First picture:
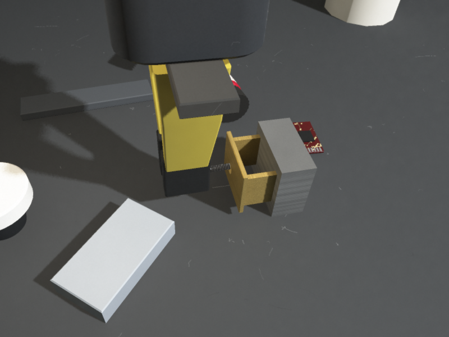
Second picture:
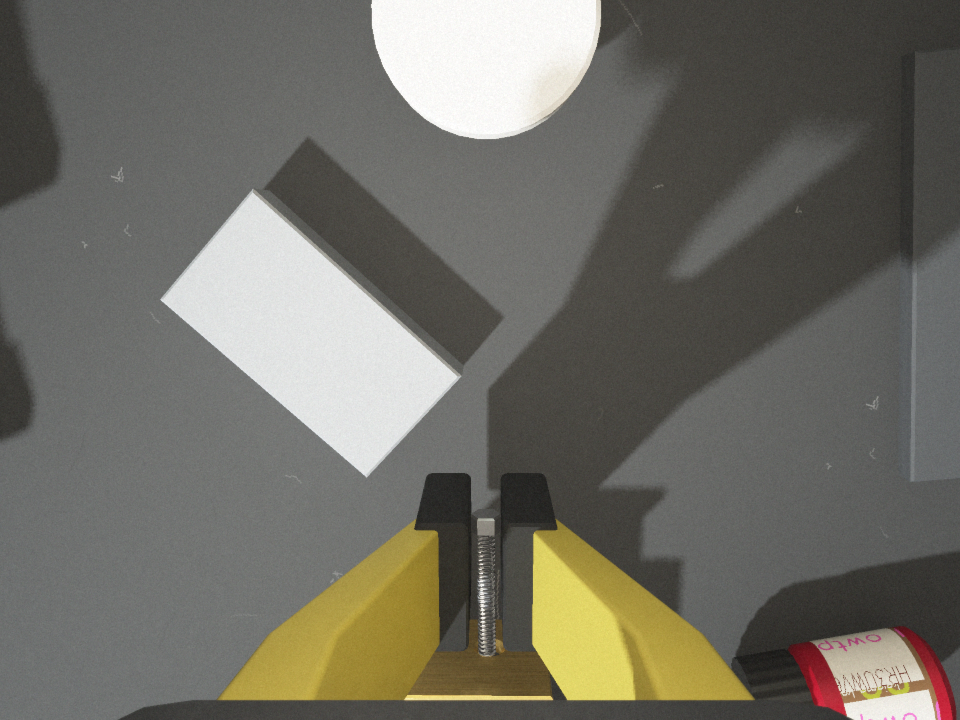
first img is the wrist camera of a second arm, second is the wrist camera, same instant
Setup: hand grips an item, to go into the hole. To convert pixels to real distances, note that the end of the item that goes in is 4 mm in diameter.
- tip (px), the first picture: (229, 166)
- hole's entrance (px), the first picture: (229, 168)
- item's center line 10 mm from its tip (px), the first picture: (213, 168)
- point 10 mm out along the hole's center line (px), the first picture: (213, 170)
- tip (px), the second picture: (486, 652)
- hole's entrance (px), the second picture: (489, 647)
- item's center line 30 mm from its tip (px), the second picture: (485, 521)
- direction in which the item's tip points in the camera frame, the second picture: [0.01, 0.99, 0.16]
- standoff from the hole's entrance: 0 mm
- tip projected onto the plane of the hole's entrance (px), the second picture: (486, 653)
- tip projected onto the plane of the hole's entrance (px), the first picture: (230, 166)

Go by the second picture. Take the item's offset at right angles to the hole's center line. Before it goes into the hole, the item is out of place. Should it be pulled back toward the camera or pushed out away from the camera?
Pushed out

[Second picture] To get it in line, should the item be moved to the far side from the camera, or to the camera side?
To the far side from the camera, 2 mm.

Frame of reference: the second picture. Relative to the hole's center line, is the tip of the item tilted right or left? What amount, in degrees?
0°

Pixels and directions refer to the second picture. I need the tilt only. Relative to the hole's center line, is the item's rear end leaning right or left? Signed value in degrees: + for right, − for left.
0
